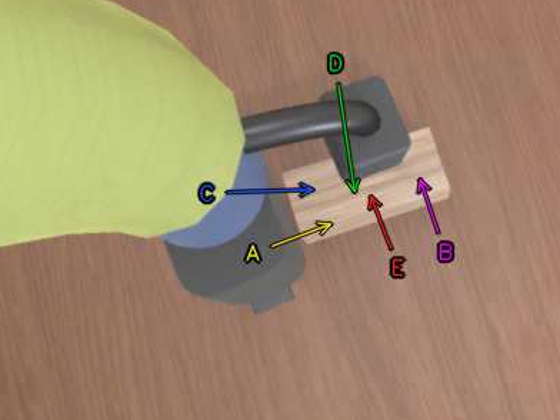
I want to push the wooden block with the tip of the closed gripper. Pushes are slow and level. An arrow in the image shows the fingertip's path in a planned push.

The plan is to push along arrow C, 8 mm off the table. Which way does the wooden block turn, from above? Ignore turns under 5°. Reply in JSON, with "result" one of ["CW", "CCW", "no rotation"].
{"result": "no rotation"}
